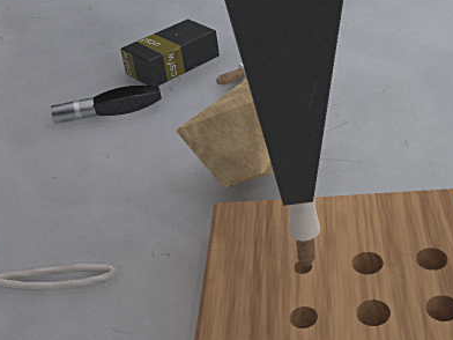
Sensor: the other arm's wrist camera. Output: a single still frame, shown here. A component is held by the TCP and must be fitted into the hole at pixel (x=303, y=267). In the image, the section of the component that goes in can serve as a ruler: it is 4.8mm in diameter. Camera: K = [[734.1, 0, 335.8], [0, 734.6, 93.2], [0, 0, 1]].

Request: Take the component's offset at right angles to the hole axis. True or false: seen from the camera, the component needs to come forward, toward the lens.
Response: False
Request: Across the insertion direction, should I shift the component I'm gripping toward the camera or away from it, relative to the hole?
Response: I should shift it away from the camera.
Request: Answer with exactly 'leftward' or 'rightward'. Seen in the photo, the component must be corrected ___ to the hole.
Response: leftward
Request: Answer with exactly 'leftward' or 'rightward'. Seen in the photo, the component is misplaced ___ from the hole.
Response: rightward
